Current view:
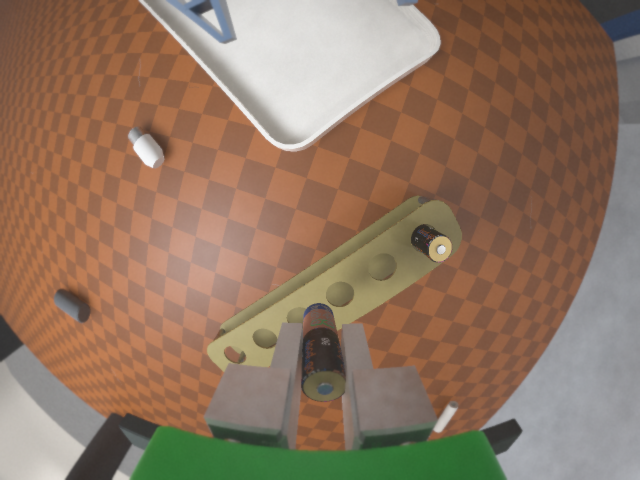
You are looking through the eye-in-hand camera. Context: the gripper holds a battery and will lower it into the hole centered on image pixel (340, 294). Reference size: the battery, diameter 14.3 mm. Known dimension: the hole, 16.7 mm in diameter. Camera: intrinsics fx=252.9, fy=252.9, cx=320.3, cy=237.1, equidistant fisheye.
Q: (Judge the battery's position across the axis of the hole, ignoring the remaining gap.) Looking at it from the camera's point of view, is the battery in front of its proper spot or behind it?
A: front

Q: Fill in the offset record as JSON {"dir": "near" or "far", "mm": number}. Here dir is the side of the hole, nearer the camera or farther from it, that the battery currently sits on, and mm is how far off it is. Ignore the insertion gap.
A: {"dir": "near", "mm": 3.1}

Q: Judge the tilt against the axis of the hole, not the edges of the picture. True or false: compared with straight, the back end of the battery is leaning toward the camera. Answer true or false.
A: true

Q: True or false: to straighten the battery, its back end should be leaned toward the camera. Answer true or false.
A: false

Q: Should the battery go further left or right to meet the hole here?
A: right

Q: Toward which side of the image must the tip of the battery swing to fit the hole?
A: Right

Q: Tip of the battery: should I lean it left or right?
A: Right.
